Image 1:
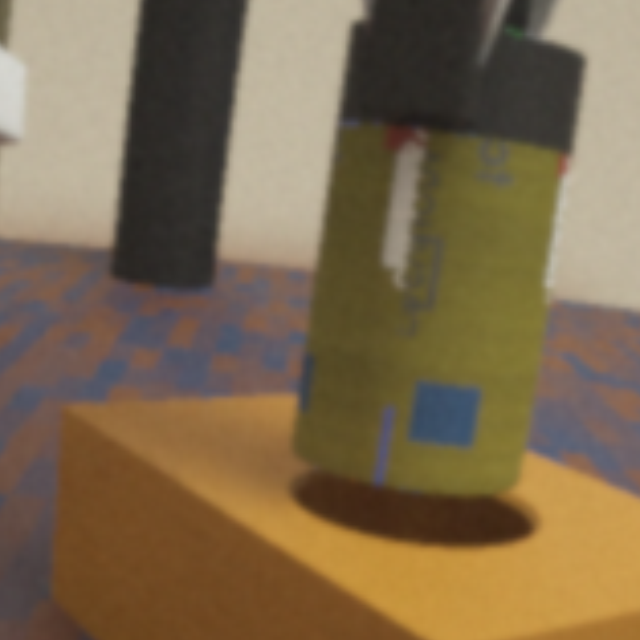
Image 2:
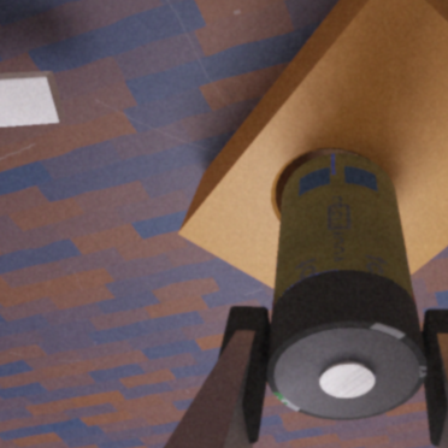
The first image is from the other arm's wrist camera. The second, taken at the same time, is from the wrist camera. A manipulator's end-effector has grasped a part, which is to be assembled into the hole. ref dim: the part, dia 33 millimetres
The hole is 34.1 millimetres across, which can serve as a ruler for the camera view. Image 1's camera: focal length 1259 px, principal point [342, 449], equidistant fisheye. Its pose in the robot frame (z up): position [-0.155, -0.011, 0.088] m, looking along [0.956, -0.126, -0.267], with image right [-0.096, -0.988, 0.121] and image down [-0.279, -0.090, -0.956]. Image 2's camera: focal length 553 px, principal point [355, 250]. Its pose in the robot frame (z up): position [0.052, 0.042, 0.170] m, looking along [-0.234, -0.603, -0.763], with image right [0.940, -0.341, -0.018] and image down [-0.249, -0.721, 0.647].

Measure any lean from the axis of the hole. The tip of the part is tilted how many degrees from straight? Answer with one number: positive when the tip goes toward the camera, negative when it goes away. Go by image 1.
+3.7°
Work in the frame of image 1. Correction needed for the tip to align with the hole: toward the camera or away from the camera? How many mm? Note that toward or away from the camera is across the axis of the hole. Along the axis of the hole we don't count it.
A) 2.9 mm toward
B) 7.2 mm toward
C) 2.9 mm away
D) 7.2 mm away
A
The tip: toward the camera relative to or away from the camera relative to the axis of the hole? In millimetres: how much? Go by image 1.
Away, 2.9 mm
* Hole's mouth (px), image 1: [415, 502]
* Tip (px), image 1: [405, 465]
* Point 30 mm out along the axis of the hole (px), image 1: [445, 294]
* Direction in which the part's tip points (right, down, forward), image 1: [-0.14, 0.97, 0.21]
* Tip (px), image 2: [339, 202]
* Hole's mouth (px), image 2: [331, 201]
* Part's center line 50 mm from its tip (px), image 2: [345, 335]
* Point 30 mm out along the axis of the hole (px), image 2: [325, 269]
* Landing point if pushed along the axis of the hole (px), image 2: [340, 193]
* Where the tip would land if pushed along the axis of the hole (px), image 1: [401, 494]
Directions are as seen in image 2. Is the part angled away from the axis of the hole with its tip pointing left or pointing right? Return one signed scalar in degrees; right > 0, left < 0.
-3.7
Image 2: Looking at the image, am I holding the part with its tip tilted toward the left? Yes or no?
Yes
